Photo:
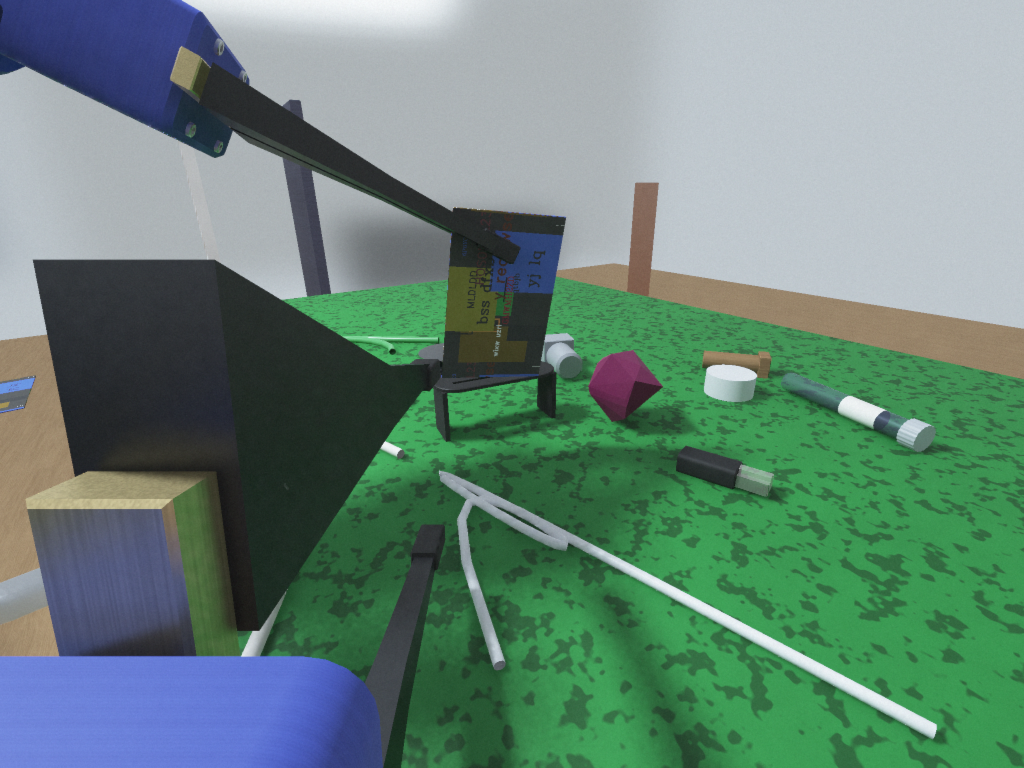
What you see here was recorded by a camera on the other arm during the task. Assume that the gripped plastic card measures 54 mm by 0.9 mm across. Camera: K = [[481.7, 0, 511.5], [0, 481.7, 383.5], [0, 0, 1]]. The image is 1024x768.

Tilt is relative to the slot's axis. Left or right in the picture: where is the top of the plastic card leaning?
Right

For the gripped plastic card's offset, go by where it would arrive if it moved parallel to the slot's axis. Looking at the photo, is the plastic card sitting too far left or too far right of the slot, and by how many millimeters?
Too far left, 2.7 mm

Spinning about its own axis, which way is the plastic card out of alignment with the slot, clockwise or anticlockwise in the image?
It's out clockwise.

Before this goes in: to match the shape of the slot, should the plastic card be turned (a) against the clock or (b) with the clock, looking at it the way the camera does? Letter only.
a

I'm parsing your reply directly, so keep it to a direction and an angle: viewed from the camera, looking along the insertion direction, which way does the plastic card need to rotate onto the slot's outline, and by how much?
counterclockwise 8°

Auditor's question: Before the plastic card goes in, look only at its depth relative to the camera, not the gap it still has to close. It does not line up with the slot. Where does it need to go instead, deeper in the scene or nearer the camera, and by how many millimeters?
Deeper in the scene, 37.7 mm

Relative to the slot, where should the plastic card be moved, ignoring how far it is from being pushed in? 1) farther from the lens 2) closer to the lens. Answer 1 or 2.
1

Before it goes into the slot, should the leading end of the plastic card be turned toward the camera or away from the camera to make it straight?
toward
